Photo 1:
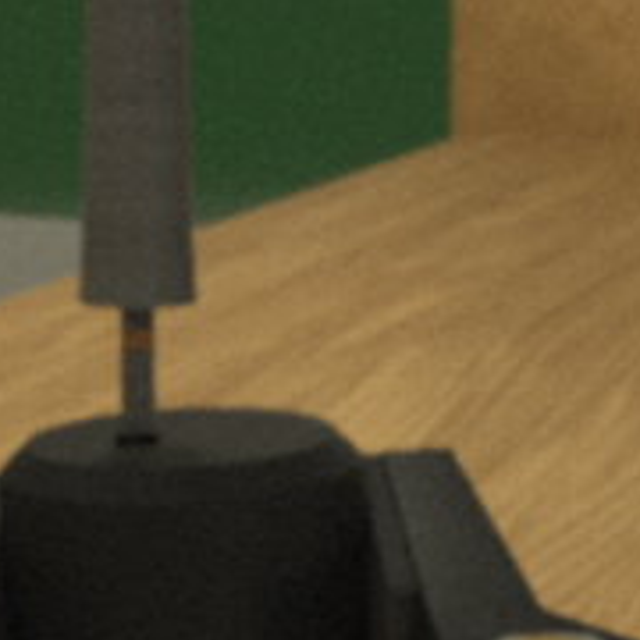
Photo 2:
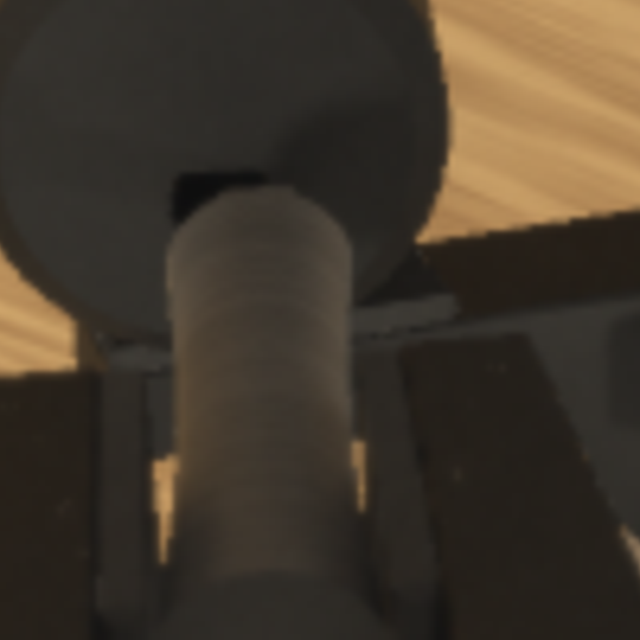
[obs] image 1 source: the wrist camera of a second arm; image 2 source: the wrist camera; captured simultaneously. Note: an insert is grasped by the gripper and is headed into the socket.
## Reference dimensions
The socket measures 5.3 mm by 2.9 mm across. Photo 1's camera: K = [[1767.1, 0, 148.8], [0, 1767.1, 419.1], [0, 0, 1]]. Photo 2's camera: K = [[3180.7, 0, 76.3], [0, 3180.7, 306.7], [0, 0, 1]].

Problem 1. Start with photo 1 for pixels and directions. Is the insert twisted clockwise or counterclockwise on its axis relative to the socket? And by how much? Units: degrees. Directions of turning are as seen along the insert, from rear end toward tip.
counterclockwise, 1°
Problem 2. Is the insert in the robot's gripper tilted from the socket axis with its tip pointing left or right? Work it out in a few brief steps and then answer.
Tip at (138, 426)
20 mm back along its center line: (137, 126)
If it were straight, that would be at (122, 127)
The difference has a component of 14.8 px right
At about 15.25 px/mm, that's 14.8 / 15.25 = 1.0 mm
Its rear end leans asin(1.0 / 20) = 3° that way, so its tip points left
Final answer: left
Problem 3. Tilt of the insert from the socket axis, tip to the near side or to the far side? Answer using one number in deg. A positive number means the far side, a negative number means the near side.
0
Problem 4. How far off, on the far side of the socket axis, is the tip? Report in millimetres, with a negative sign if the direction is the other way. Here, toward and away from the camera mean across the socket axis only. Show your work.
Photo 1: tip at (138, 426), socket at (137, 438)
Photo 2: tip at (257, 203), socket at (221, 199)
Let g be the gap along the axis, d the offset away from photo 1's camera, and s the offset to the right in photo 1
s ≈ 0.1 mm
In photo 1 it looks 0.8 mm out along the axis: 0.98 g + 0.19 d = 0.8
In photo 2 it looks 1.8 mm across the axis (right is positive): -1.0 d - 0.05 s = 1.8
Solving: g = 1.2 mm, d = -1.8 mm
Final answer: -1.8
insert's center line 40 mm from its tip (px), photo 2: (268, 565)
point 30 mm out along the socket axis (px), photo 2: (228, 478)
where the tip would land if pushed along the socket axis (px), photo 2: (256, 194)
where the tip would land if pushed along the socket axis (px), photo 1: (139, 443)
